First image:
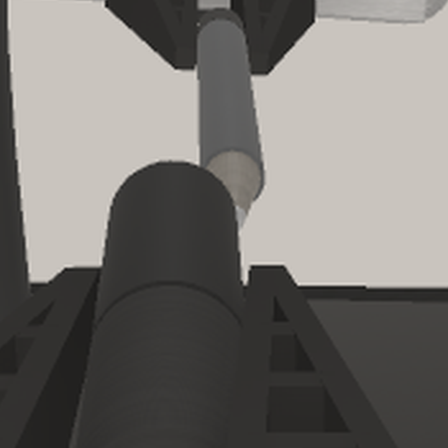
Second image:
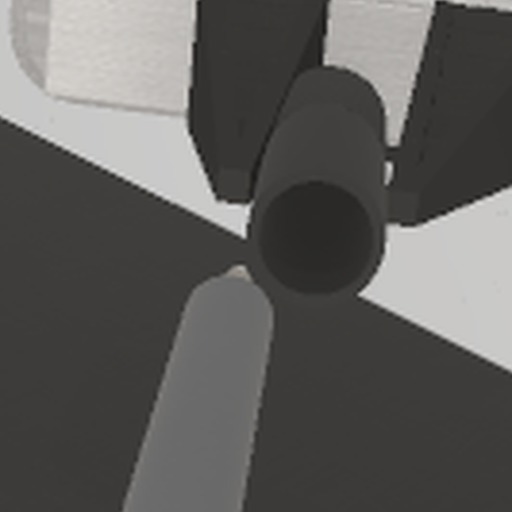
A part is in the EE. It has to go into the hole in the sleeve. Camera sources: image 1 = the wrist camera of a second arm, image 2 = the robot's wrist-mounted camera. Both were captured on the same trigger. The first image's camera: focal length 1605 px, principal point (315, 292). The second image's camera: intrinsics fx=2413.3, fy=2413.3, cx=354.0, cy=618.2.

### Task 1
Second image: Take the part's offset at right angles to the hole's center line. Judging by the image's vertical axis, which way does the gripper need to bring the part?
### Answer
Up
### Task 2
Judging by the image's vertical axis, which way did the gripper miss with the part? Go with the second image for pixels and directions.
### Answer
Down
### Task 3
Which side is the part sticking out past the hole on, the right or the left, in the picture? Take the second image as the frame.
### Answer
left
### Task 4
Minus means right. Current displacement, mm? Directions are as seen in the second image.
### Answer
8 mm
